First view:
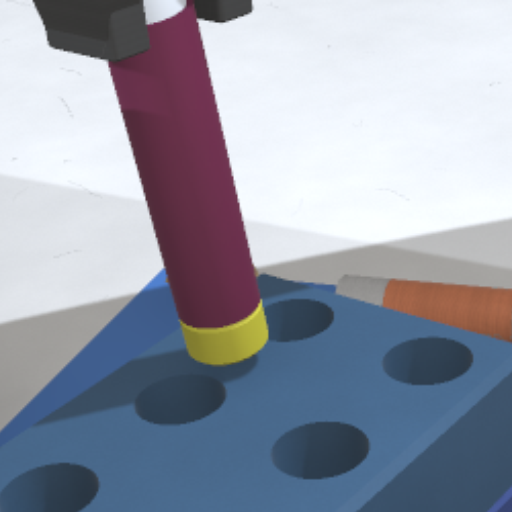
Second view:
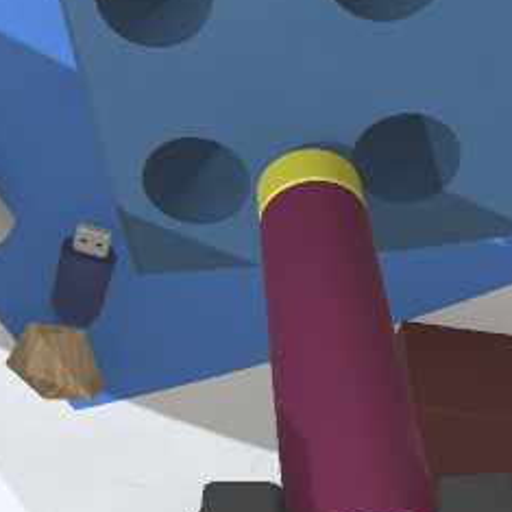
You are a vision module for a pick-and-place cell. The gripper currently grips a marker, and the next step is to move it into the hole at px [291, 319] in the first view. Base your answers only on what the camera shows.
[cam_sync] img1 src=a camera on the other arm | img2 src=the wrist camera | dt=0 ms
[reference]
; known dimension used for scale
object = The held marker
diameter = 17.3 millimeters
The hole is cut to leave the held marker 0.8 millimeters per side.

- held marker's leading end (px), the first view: [228, 344]
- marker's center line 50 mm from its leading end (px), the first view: [172, 120]
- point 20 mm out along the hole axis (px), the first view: [280, 236]
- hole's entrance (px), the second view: [196, 182]
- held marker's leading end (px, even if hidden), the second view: [308, 188]
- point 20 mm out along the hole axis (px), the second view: [184, 257]
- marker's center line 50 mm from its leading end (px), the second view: [344, 416]
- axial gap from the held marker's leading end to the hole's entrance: 3.8 mm
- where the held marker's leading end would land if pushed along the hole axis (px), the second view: [308, 174]
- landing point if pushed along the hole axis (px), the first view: [231, 359]
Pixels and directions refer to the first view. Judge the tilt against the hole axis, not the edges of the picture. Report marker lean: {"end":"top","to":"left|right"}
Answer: {"end":"top","to":"left"}
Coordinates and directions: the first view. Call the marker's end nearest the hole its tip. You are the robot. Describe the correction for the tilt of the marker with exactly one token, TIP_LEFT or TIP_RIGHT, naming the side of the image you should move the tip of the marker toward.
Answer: TIP_LEFT
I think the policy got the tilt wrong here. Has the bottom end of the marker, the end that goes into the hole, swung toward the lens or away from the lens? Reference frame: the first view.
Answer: away
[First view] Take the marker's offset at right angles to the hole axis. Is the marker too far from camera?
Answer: No
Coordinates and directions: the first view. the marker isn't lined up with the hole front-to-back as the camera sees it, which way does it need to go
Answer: back, away from the camera
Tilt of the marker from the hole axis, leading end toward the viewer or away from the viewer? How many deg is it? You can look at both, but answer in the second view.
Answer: away, 0.8 degrees
